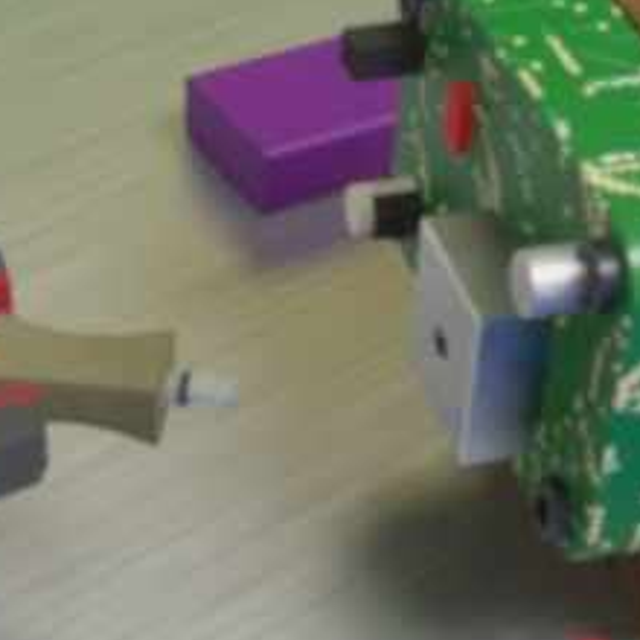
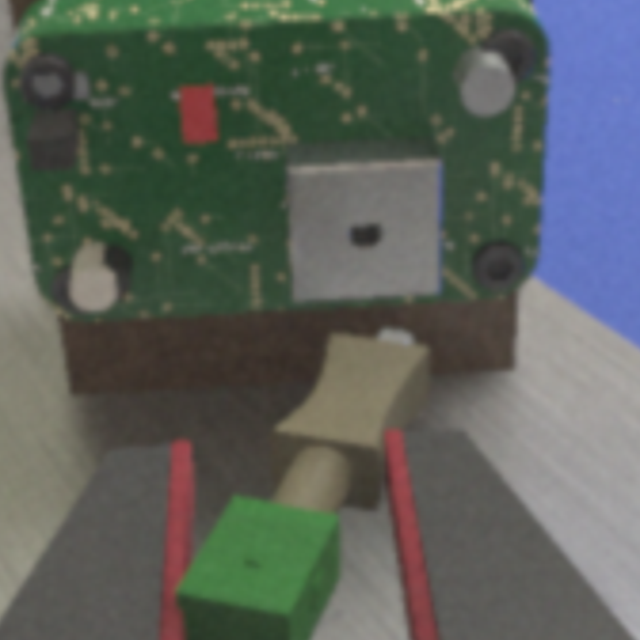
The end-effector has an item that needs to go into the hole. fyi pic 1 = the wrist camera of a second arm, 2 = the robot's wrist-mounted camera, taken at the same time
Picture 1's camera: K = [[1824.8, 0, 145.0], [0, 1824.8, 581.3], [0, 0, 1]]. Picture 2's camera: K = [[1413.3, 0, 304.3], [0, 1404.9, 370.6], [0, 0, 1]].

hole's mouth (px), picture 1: [440, 341]
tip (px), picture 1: [233, 394]
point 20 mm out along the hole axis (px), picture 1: [244, 369]
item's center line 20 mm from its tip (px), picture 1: [35, 374]
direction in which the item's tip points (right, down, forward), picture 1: [0.98, 0.11, -0.14]
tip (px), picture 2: [397, 339]
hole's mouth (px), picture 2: [366, 234]
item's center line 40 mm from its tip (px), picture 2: [266, 576]
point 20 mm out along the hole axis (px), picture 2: [381, 319]
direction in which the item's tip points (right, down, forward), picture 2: [0.32, -0.51, 0.80]
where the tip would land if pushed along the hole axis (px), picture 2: [379, 245]
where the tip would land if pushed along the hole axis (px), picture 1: [443, 363]
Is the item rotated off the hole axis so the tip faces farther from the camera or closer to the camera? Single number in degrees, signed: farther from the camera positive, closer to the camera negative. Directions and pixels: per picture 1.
-16
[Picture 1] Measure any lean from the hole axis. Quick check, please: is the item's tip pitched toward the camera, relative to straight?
Yes
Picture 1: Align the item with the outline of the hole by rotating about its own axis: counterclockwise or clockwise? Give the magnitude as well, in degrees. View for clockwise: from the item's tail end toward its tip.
Unclear from this view: probably between 19° clockwise and 12° counterclockwise. I'd look again from closer, or from another side.
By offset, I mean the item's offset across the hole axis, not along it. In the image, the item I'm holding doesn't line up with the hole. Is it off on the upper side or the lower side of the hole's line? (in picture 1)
lower
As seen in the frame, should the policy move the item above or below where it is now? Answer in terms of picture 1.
Above
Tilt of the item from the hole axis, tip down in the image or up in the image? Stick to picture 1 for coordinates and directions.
down
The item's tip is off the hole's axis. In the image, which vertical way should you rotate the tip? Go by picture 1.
Up
